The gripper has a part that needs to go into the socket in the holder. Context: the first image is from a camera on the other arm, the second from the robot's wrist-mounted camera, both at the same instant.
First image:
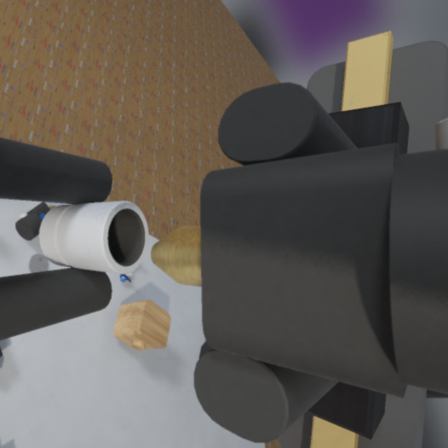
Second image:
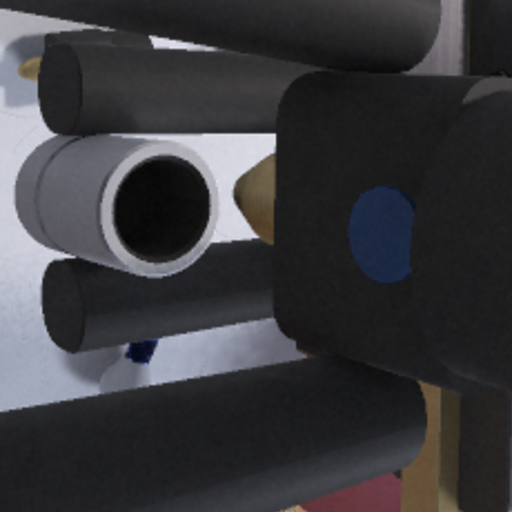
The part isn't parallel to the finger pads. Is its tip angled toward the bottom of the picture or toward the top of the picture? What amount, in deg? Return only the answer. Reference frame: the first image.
Down, 5 degrees

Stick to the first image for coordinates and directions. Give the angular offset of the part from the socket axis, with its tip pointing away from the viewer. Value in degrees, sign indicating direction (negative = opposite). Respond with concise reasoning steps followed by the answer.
Tip at (158, 253)
30 mm back along its center line: (339, 263)
If it were straight, that would be at (341, 266)
The difference has a component of 1.8 px toward the viewer
At about 1.35 px/mm, that's 1.8 / 1.35 = 1.3 mm
Its tail end leans asin(1.3 / 30) = 2° that way, so its tip points away from the viewer
Answer: 2

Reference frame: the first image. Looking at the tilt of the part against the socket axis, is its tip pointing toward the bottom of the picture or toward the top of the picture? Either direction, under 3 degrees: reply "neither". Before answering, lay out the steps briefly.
Tip at (158, 253)
30 mm back along its center line: (339, 263)
If it were straight, that would be at (341, 266)
The difference has a component of 4.0 px toward the top of the picture
At about 7.52 px/mm, that's 4.0 / 7.52 = 0.5 mm
Its tail end leans asin(0.5 / 30) = 1° that way, so its tip points toward the bottom of the picture
Answer: neither

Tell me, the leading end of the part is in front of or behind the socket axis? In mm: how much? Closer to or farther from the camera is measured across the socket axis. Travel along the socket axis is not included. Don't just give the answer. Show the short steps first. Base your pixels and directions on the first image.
The first image: tip at (158, 253), socket at (127, 237)
The second image: tip at (249, 192), socket at (163, 209)
Let g be the gap along the axis, d the offset away from the first image's camera, and s the offset downward in the first image
s ≈ 3.1 mm
In the first image it looks 6.1 mm out along the axis: 0.76 g + 0.65 d - 0.02 s = 6.1
In the second image it looks 8.9 mm out along the axis: 0.52 g - 0.84 d - 0.15 s = 8.9
Solving: g = 11.5 mm, d = -4.0 mm
Answer: In front, 4.0 mm

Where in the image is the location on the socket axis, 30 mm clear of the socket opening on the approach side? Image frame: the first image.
(263, 241)

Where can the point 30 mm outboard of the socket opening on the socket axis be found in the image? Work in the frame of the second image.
(326, 239)

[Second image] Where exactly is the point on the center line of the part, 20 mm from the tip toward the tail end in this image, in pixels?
(373, 212)

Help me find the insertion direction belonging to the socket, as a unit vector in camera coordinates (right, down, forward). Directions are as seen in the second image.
[-0.75, -0.08, 0.66]

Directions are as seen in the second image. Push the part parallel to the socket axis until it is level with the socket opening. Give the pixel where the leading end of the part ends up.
(194, 183)

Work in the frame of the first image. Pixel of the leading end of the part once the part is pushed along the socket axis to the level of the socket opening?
(115, 250)
